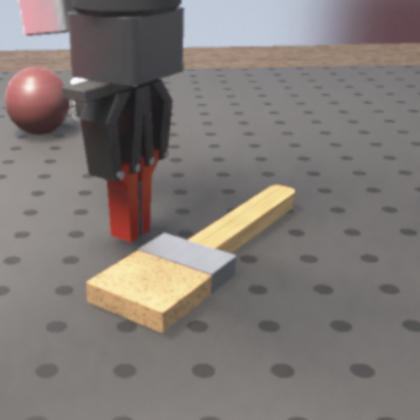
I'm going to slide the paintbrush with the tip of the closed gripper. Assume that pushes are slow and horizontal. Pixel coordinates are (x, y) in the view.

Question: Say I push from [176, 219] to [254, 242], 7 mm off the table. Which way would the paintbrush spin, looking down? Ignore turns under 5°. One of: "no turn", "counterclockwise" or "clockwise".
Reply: clockwise
